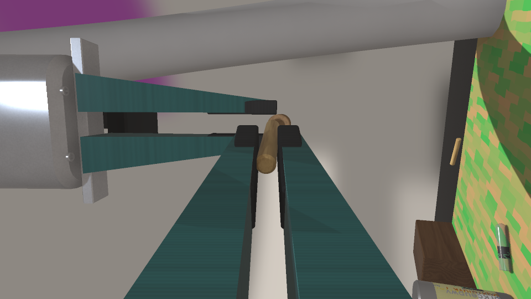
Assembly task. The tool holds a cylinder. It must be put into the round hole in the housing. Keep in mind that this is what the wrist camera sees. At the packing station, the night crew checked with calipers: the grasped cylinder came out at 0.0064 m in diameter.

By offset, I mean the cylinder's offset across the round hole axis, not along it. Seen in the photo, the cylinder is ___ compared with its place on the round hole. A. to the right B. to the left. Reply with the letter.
B
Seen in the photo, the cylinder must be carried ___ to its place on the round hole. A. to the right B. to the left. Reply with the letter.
A
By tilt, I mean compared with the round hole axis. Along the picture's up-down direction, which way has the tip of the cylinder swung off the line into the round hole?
Upward
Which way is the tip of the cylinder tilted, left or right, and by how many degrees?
Left, 3 degrees
